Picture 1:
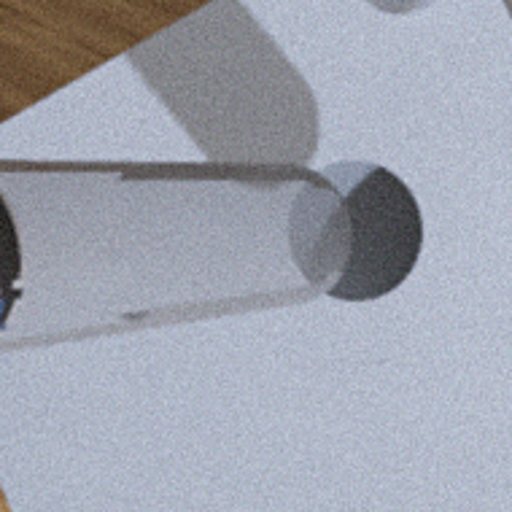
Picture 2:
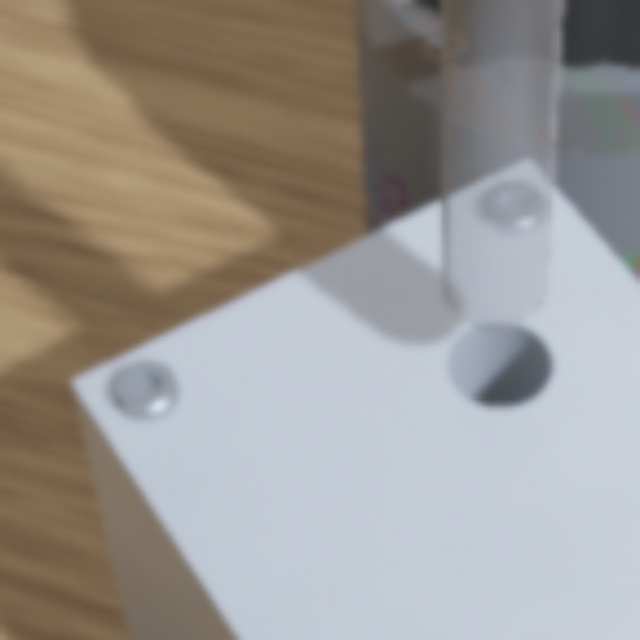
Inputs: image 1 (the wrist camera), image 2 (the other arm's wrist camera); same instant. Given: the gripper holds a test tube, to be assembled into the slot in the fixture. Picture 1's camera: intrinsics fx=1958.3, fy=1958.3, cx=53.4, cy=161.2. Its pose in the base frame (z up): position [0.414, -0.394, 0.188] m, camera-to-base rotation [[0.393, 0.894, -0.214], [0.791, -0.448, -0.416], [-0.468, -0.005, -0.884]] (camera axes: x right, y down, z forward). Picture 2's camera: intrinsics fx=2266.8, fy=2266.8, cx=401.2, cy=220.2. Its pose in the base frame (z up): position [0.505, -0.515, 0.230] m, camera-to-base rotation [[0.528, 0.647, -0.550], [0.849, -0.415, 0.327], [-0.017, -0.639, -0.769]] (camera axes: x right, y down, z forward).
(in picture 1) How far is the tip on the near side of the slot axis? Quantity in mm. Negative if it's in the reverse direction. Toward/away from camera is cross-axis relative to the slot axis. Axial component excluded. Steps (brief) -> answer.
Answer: Picture 1: tip at [289, 234], slot at [354, 230]
Picture 2: tip at [494, 293], slot at [499, 364]
Let g be the gap along the axis, d the offset away from picture 1's camera, and s the offset downward in picture 1
s ≈ -0.1 mm
In picture 1 it looks 4.5 mm out along the axis: 0.33 g + 0.94 d = 4.5
In picture 2 it looks 6.8 mm out along the axis: 0.59 g - 0.19 d - 0.79 s = 6.8
Solving: g = 11.6 mm, d = 0.7 mm
So: -0.7
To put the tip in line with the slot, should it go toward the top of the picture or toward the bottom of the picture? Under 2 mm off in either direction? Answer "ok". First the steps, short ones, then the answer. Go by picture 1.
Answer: Tip at [289, 234], slot at [354, 230]
Gap along the axis ≈ 11.5 mm
Pushed straight in, it lands at [345, 229]
Its miss has a component of 1.7 px toward the top of the picture
Scale that way ≈ 13.32 px/mm
Offset = 1.7 / 13.32 = 0.1 mm
So: ok
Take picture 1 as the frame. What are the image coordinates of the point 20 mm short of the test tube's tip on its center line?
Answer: [171, 242]
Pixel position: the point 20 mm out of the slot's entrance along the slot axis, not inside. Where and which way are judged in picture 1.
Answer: [253, 238]
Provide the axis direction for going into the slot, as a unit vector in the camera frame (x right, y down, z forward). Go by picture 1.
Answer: [0.47, 0.01, 0.88]
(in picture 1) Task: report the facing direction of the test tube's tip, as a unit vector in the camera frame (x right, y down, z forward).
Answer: [0.47, 0.01, 0.88]
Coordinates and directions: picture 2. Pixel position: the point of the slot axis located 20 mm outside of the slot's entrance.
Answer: [503, 236]
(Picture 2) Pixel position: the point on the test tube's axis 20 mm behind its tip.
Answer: [497, 153]
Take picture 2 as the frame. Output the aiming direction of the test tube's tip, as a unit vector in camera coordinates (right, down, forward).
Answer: [0.02, 0.64, 0.77]
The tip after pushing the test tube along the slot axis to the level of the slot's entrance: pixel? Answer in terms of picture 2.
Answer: [492, 364]
